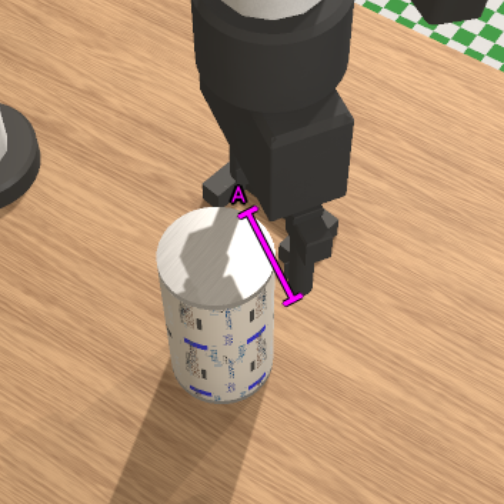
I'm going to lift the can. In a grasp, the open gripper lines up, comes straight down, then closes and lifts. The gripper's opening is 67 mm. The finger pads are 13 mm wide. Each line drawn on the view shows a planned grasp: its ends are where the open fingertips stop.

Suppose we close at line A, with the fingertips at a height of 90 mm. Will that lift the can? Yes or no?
No
